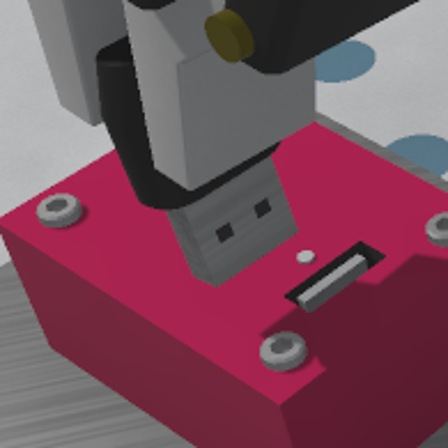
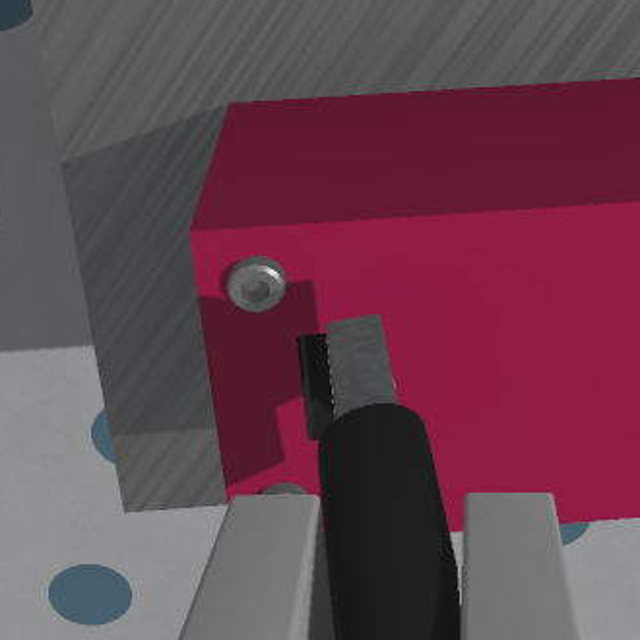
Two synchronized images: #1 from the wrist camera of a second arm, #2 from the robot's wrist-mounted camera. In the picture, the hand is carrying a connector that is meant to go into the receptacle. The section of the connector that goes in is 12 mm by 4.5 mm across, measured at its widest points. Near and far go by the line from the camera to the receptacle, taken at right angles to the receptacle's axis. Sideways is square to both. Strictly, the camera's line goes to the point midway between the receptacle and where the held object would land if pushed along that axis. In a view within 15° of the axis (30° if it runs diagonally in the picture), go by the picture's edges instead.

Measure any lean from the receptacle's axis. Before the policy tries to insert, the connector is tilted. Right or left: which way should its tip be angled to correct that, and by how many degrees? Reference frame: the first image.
Left, 4 degrees
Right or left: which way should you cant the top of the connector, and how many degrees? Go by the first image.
Right, 4 degrees
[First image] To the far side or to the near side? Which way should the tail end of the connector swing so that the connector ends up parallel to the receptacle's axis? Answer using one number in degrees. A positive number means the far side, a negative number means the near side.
-8
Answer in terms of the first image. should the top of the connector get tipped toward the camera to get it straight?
yes
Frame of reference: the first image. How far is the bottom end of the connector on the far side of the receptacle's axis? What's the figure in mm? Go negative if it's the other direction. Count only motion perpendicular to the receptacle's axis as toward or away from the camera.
-1.1
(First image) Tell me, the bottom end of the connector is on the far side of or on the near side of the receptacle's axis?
Near side
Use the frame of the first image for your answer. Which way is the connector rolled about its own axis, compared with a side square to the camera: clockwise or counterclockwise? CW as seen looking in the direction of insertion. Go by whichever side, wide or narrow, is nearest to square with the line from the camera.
Counterclockwise
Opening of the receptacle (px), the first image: (335, 275)
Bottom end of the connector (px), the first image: (247, 254)
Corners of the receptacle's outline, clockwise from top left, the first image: (282, 296), (360, 240), (387, 256), (310, 313)
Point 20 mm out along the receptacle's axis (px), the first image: (302, 147)
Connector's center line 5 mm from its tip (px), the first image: (233, 219)
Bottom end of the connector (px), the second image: (357, 373)
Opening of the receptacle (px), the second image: (327, 387)
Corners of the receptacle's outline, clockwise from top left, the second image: (296, 335), (348, 331), (358, 437), (307, 441)
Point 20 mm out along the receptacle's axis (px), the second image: (309, 586)
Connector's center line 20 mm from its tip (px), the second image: (391, 591)
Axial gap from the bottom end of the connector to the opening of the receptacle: 7.6 mm
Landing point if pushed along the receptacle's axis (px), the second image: (361, 312)
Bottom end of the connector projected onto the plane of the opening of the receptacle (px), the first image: (261, 301)
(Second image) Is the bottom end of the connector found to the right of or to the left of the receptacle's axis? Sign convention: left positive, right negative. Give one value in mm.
-2.5
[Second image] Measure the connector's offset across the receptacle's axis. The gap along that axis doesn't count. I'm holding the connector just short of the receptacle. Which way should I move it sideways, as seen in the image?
Left.
